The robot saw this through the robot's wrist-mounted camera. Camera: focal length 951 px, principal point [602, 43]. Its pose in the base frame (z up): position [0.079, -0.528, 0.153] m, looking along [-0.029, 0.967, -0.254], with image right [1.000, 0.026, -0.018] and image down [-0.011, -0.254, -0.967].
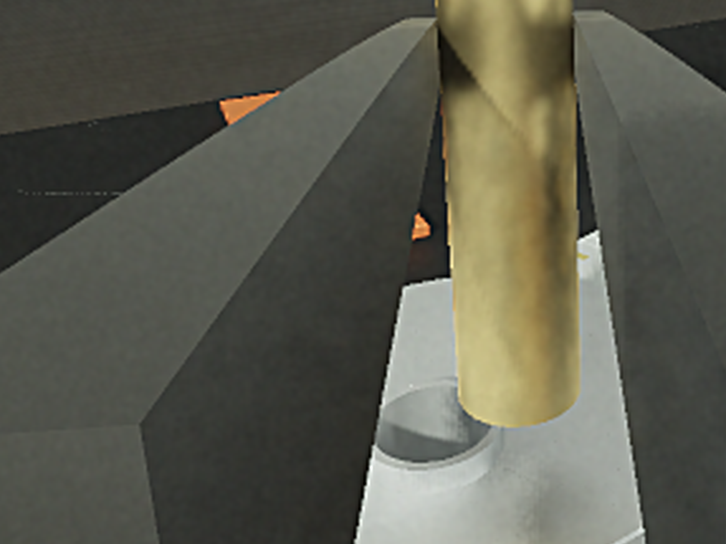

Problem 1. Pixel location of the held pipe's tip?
[519, 387]

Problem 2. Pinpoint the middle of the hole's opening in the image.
[432, 422]

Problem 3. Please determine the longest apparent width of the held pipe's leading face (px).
122 px

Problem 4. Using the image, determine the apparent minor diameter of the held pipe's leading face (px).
73 px

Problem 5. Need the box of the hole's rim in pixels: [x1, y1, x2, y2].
[371, 385, 492, 462]

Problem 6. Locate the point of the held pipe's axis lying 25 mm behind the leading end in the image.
[514, 261]

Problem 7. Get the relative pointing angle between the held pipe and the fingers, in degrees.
90°

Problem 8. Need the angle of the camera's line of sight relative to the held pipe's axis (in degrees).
55°

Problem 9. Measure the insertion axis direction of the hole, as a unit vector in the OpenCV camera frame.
[0.02, 0.97, 0.25]

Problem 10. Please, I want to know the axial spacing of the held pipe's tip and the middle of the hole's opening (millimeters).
10.7 mm

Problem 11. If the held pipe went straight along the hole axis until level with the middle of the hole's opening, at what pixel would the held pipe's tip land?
[522, 439]

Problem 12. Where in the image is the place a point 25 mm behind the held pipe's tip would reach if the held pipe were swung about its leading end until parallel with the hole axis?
[514, 260]

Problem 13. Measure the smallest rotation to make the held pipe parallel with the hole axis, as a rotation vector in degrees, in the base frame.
[0, 0, 0]

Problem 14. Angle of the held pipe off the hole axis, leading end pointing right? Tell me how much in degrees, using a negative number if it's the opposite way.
0

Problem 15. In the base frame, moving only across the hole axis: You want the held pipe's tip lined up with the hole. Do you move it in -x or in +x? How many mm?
-x, 17.3 mm

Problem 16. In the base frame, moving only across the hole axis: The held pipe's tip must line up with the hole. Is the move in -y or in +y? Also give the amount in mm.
+y, 4.9 mm

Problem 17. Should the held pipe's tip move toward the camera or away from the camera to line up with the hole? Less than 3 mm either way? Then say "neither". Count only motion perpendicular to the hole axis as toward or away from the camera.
away

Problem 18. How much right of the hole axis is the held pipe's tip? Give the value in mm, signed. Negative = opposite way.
+16.1

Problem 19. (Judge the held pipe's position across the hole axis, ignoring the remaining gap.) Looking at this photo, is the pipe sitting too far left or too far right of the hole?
It's sitting too far right.

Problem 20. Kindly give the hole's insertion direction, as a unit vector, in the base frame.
[0.00, 0.00, -1.00]

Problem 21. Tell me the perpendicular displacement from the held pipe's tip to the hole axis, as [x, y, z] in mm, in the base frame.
[-17.3, 4.9, 0.0]
